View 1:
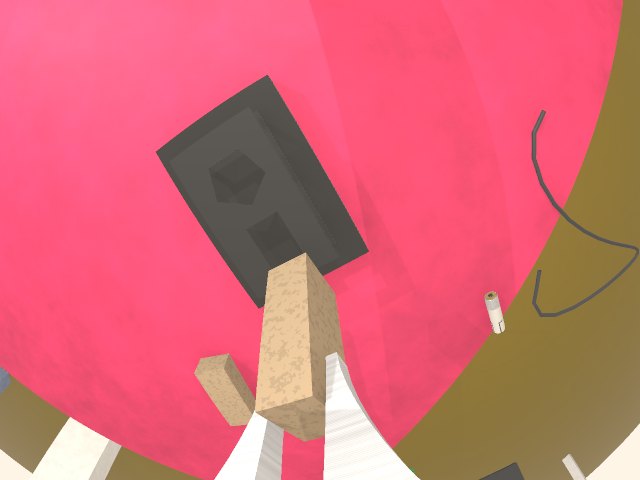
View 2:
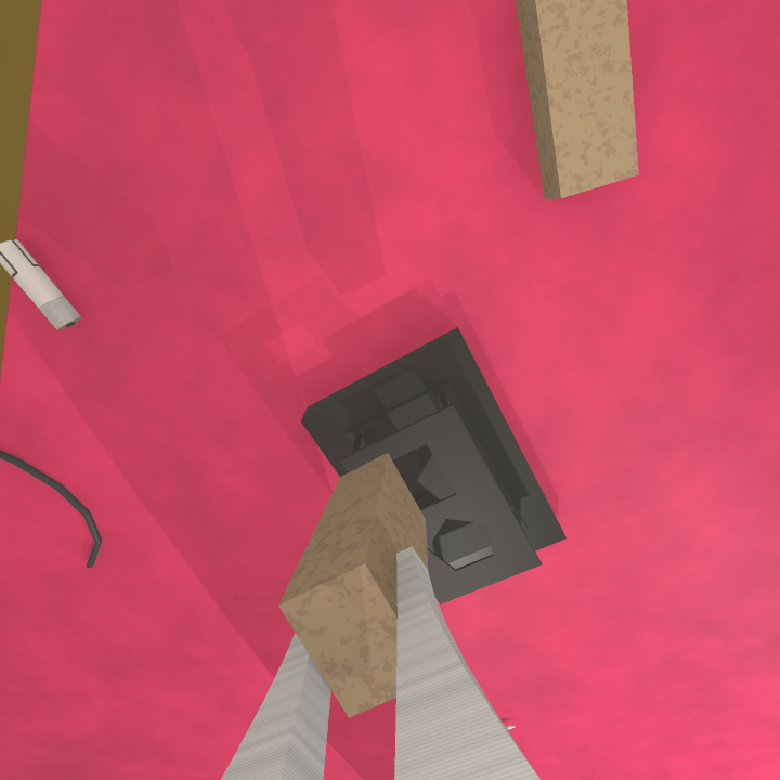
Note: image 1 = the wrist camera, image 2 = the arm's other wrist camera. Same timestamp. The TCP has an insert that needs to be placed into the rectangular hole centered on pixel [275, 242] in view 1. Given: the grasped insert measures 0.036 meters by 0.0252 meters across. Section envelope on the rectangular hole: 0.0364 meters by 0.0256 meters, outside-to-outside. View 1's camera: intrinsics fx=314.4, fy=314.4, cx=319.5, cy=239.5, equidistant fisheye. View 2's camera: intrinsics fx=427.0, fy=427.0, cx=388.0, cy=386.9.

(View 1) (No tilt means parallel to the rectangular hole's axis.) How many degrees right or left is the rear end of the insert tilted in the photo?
5° right.
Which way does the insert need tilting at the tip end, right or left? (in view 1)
Right
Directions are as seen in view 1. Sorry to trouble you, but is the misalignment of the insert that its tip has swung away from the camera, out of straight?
No
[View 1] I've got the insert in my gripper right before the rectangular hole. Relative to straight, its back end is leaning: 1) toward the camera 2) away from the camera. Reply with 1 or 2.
2
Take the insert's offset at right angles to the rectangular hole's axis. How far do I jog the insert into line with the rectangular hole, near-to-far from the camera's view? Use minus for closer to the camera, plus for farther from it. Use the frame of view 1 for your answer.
-8.9 mm
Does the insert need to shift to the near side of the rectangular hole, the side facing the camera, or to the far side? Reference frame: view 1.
near
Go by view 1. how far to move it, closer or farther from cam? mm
closer, 8.9 mm
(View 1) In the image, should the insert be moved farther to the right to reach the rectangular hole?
No
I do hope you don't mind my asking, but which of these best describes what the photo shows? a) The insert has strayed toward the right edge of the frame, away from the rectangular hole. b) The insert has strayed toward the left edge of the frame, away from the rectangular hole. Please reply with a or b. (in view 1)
a
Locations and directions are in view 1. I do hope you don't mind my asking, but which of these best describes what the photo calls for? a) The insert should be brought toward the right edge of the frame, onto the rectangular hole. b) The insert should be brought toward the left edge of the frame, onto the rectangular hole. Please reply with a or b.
b
